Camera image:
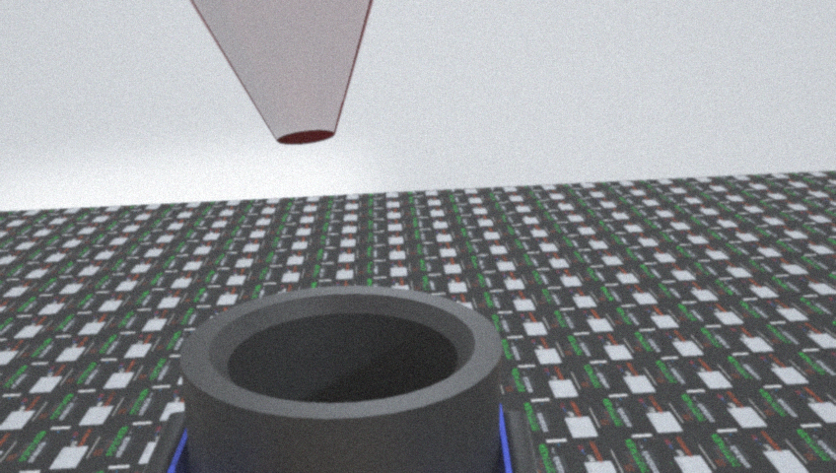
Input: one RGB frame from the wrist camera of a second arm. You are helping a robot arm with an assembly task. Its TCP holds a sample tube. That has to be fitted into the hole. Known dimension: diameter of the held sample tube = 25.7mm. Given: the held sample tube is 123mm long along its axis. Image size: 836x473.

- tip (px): [305, 137]
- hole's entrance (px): [343, 340]
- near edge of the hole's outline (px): [347, 393]
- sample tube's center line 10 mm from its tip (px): [293, 44]
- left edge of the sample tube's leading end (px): [276, 140]
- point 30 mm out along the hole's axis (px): [336, 82]
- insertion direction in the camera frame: [0.00, 0.96, 0.29]
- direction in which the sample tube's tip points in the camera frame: [0.09, 0.93, 0.35]
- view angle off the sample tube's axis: 76.7°
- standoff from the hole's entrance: 24.1 mm
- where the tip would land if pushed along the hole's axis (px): [313, 339]

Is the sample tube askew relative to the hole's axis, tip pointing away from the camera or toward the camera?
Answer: away

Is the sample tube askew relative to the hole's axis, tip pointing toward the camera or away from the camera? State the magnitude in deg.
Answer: away, 3.4°

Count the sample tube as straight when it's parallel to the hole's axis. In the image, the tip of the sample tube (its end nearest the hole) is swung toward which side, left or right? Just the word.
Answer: right

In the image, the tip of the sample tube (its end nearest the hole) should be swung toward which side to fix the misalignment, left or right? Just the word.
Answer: left
